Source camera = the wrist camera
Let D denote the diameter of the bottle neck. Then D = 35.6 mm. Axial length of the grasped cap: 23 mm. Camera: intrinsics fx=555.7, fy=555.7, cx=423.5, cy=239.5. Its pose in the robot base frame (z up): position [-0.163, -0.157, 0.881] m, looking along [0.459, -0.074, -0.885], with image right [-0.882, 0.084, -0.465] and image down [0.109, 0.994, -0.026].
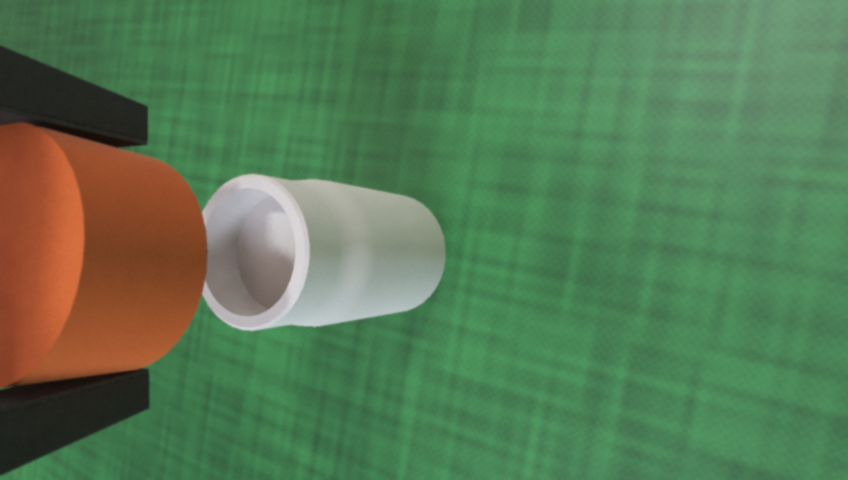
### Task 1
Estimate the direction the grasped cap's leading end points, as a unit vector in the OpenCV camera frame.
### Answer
[0.39, 0.09, 0.91]
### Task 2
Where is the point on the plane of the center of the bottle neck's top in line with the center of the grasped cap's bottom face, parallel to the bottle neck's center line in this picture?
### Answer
(234, 260)
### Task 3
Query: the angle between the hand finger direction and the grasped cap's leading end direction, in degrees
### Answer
7.5°
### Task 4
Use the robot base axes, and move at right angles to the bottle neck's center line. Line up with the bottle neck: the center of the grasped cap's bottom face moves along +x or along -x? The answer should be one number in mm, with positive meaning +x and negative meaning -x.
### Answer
-3.5
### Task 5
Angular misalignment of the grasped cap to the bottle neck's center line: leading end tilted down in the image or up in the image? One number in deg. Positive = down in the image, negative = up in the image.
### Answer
3.9
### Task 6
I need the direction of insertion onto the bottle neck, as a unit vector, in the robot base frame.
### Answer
[0.00, 0.00, -1.00]
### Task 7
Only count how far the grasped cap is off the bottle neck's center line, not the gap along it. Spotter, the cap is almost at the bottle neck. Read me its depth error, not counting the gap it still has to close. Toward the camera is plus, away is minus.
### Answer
-3.3 mm
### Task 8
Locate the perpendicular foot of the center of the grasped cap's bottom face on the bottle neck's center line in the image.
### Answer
(138, 250)
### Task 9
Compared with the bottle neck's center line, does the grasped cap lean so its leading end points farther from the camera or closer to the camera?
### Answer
farther
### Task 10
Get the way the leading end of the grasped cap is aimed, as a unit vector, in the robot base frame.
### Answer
[0.08, 0.06, -0.99]
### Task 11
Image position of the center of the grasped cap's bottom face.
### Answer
(126, 261)
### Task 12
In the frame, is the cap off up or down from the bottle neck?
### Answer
down
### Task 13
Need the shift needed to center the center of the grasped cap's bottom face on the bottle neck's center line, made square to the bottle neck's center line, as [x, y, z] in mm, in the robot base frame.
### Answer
[-3.5, -1.7, 0.0]
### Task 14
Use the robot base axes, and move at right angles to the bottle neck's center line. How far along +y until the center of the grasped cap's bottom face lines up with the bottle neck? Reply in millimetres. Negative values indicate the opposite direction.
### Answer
-1.7
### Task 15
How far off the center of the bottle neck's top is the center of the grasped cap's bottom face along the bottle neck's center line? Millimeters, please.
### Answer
26.4 mm
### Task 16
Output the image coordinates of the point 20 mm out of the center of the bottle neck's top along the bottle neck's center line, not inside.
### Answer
(168, 251)
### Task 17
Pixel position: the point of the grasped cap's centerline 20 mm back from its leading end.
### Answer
(12, 253)
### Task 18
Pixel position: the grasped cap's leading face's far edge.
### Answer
(56, 260)
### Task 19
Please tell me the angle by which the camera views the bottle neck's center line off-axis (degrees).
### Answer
45.5°
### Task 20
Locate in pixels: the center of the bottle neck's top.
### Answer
(245, 252)
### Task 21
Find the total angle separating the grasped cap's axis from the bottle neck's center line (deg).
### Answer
5.9°
